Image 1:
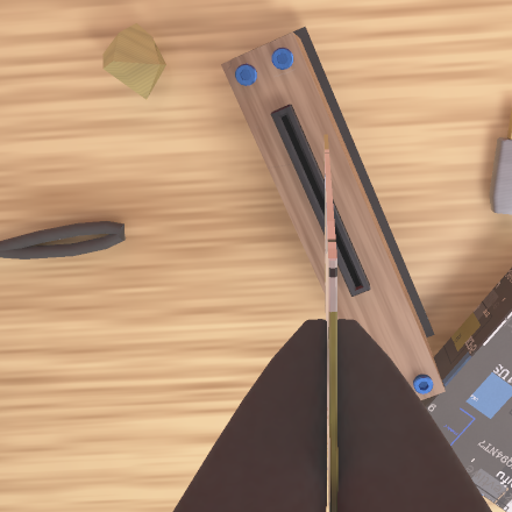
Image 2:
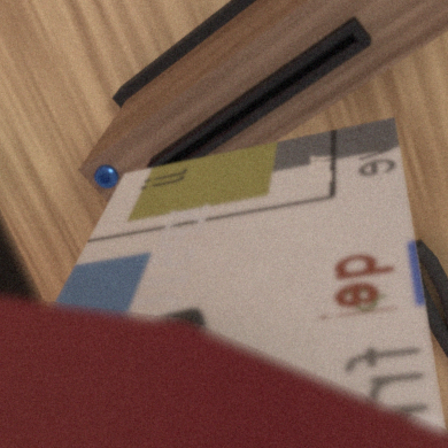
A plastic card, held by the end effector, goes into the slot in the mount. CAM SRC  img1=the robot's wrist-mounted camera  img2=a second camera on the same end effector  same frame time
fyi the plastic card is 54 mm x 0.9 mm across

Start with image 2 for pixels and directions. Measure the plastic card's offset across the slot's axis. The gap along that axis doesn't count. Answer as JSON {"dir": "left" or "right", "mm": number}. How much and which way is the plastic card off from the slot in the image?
{"dir": "right", "mm": 3}

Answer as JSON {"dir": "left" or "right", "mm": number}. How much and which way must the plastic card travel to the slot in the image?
{"dir": "left", "mm": 3}

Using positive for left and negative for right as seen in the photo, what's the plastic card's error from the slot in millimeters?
-3 mm

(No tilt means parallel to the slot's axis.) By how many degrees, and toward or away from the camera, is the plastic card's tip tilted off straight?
2 degrees, away from the camera.

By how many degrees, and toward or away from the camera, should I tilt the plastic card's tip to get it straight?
2 degrees, toward the camera.

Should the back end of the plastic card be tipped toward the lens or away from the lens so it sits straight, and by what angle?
Away from the lens, 2°

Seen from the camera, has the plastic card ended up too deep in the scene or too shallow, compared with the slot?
Too shallow

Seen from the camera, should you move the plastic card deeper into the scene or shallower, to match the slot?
Deeper

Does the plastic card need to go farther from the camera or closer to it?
Farther from the camera, by 3 mm.

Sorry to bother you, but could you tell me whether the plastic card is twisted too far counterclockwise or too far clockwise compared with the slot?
Clockwise

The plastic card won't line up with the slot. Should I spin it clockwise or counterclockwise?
Spin it 23° counterclockwise.

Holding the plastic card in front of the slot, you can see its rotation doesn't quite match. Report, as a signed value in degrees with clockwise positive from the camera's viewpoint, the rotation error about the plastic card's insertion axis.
+23 degrees
